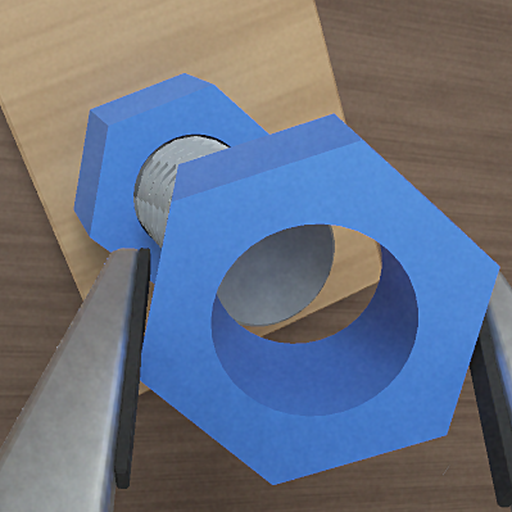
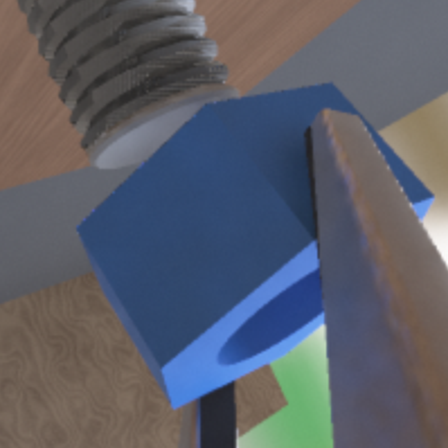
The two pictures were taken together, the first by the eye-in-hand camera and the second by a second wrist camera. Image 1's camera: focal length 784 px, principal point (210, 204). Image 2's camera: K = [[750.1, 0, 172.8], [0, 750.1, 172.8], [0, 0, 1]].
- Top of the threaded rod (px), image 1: (269, 259)
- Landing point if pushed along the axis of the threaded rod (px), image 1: (270, 244)
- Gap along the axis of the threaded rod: 9.6 mm
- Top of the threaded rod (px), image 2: (167, 134)
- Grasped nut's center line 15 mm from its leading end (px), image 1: (309, 305)

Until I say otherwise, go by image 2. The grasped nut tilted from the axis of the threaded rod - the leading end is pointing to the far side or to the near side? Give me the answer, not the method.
Far side

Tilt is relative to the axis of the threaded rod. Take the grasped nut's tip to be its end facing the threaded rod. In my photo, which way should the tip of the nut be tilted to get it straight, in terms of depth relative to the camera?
Toward the camera
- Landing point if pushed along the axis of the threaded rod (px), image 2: (181, 129)

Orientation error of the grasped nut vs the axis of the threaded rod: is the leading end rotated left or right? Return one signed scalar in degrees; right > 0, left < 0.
-10

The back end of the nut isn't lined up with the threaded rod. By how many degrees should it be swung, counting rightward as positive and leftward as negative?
-10°
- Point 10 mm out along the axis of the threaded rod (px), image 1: (296, 282)

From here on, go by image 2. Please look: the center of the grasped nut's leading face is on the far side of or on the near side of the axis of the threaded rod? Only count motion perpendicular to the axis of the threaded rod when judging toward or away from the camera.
Far side

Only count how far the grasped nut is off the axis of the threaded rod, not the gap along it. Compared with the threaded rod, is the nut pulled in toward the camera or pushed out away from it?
Pushed out
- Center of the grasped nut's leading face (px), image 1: (296, 265)
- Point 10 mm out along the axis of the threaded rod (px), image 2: (196, 198)
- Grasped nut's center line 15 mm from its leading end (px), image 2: (271, 275)
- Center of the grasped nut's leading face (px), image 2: (209, 190)
